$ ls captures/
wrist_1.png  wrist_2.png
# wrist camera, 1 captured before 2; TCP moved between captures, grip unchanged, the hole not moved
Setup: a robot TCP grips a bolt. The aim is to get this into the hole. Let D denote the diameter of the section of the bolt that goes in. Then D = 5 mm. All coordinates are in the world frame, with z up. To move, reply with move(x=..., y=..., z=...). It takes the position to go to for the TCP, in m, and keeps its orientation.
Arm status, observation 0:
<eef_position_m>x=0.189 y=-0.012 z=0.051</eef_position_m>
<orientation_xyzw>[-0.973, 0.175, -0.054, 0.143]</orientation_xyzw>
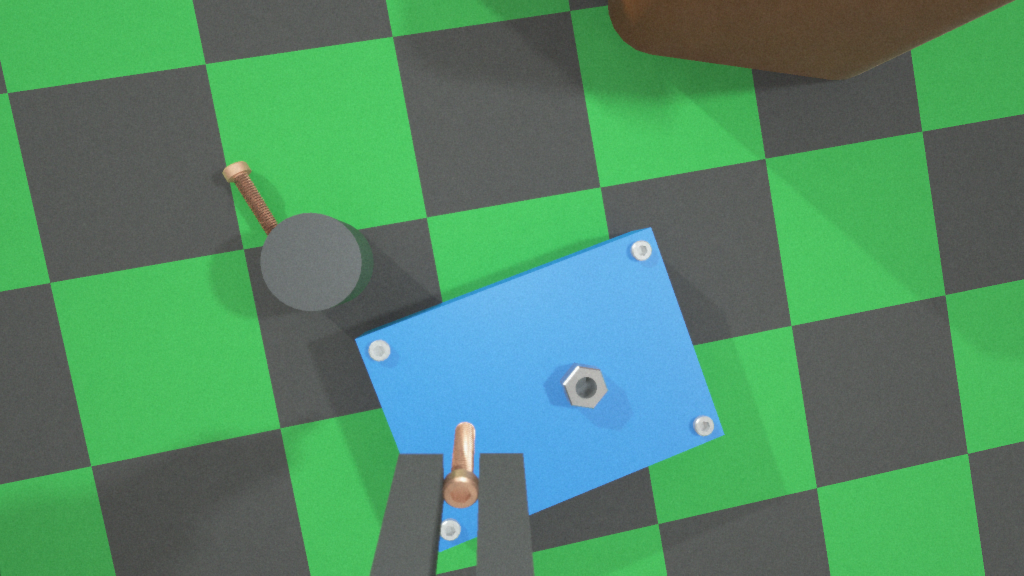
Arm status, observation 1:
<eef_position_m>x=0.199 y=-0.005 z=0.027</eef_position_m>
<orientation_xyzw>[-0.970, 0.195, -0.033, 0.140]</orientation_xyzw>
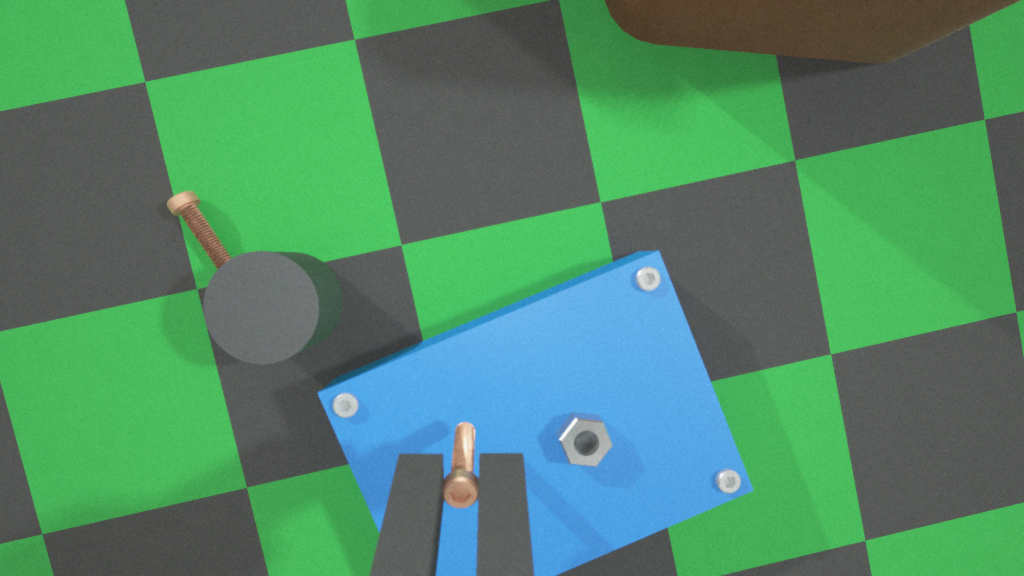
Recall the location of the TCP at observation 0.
x=0.189 y=-0.012 z=0.051
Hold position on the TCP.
move(x=0.199, y=-0.005, z=0.027)
